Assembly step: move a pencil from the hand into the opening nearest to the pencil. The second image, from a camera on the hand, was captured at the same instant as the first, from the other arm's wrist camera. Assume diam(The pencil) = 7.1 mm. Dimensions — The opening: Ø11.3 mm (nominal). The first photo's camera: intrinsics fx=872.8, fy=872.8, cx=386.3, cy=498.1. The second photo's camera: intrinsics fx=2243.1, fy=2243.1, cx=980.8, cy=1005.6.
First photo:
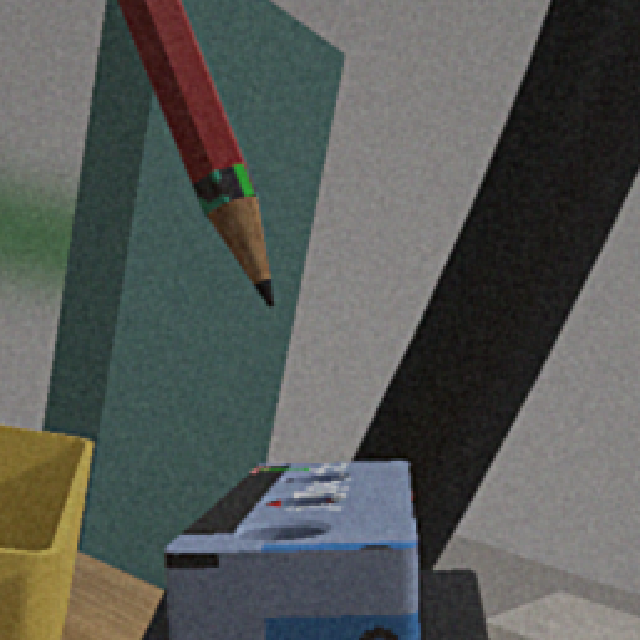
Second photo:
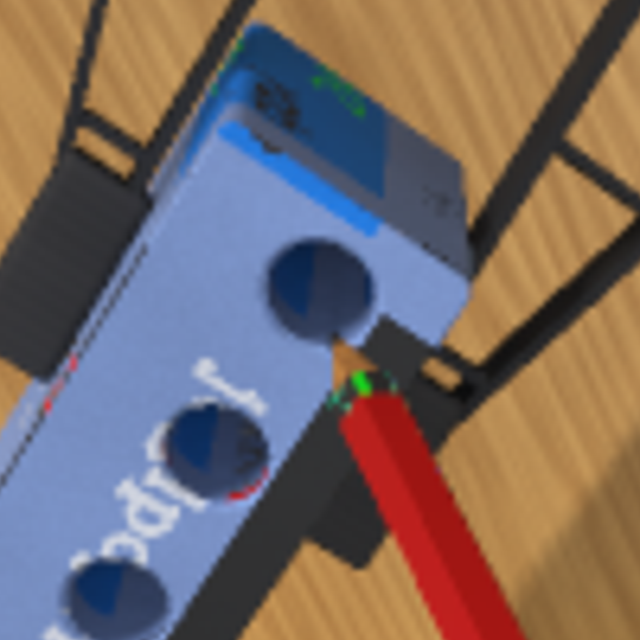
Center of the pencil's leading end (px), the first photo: x=271, y=306
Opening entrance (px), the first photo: x=282, y=529
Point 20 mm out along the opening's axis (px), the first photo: x=275, y=371
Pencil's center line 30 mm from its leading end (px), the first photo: x=169, y=49
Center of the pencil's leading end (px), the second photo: x=334, y=335
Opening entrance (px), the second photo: x=321, y=295
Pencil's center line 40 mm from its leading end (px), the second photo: x=455, y=578
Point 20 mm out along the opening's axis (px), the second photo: x=314, y=357
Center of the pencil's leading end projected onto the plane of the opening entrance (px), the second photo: x=342, y=250
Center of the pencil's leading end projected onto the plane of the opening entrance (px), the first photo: x=282, y=539
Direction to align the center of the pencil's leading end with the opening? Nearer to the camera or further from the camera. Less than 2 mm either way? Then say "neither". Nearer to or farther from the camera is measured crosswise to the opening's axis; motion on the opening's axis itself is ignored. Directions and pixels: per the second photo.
Further
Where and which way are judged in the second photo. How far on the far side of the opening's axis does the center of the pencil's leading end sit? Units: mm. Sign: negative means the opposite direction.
-5.2
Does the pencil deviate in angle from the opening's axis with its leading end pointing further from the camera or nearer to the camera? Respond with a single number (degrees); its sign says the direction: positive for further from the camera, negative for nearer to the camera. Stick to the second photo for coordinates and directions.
-10
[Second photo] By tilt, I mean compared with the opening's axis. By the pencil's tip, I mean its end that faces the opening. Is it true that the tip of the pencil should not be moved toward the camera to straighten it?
Yes
